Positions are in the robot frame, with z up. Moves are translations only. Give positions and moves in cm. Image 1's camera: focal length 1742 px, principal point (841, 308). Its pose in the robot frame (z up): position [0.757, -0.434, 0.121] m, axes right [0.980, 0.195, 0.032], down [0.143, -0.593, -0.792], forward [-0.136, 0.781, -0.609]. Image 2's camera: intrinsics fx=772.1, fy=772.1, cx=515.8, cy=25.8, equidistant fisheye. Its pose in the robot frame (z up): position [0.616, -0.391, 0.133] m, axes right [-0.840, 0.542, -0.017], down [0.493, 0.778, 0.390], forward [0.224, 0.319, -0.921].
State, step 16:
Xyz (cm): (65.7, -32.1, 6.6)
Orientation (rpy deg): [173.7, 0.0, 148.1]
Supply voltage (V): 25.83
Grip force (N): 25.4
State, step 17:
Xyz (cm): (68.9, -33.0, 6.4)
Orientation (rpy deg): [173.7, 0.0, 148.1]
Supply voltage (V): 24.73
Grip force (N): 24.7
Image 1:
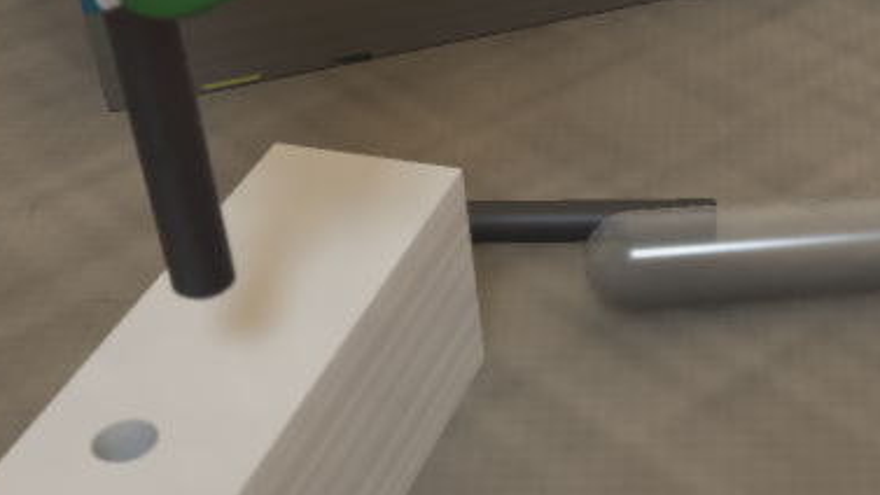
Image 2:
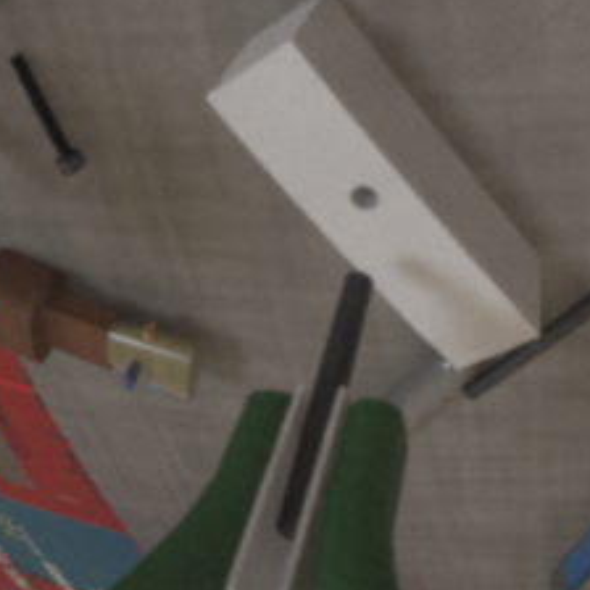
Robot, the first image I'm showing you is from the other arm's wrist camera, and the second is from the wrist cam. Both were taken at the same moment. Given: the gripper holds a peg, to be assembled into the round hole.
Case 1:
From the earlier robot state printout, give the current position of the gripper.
(68.9, -33.0, 6.4)
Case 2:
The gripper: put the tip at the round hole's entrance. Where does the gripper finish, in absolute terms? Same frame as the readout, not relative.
(68.4, -33.8, 5.3)
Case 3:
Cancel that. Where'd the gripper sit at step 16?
(65.7, -32.1, 6.6)
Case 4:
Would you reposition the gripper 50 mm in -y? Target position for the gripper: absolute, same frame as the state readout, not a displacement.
(68.9, -38.0, 6.4)
